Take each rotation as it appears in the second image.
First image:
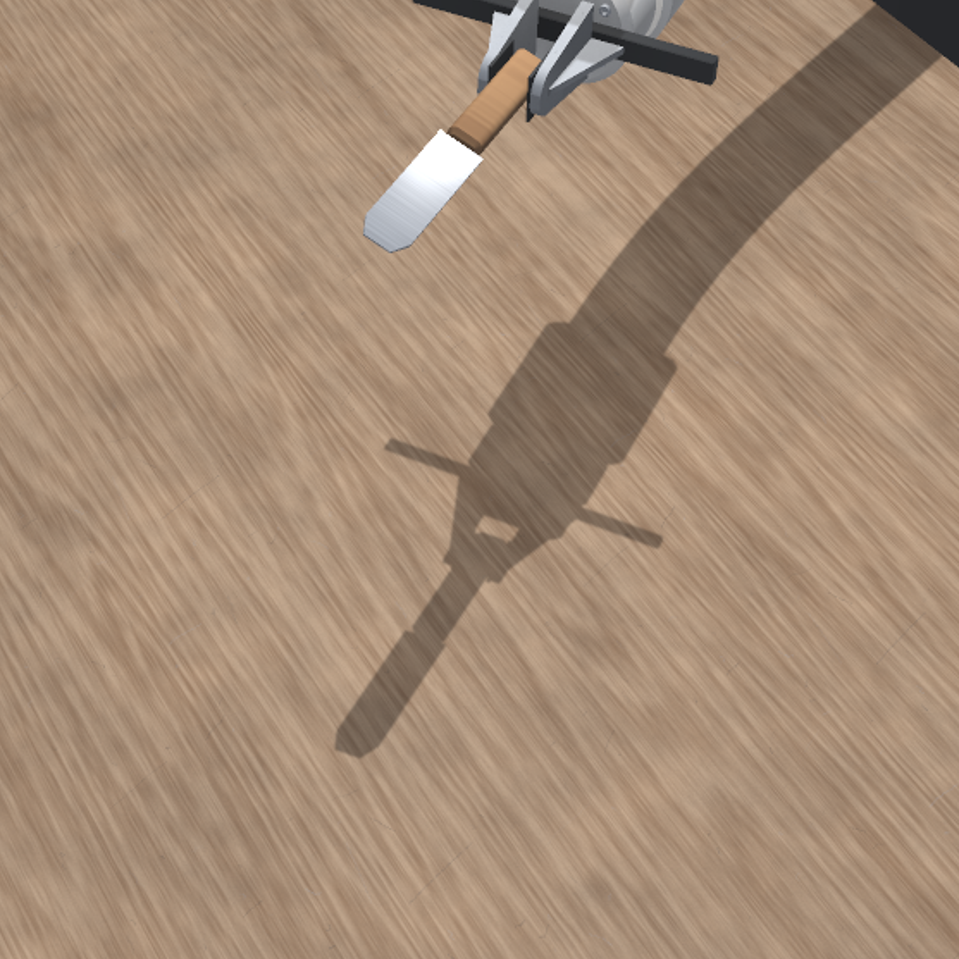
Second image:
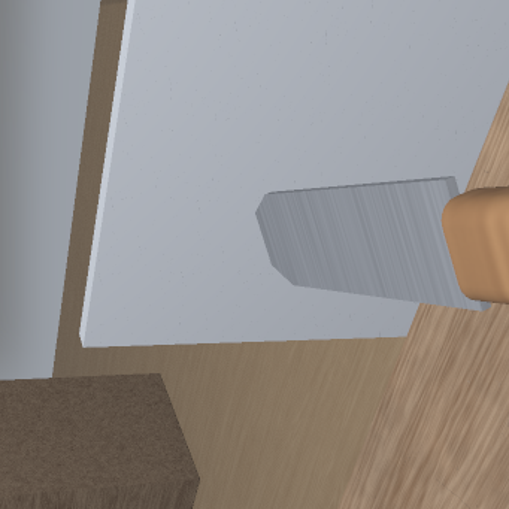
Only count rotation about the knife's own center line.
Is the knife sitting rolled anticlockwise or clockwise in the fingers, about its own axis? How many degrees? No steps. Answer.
20 degrees anticlockwise

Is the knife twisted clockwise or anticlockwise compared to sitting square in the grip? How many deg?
20 degrees anticlockwise
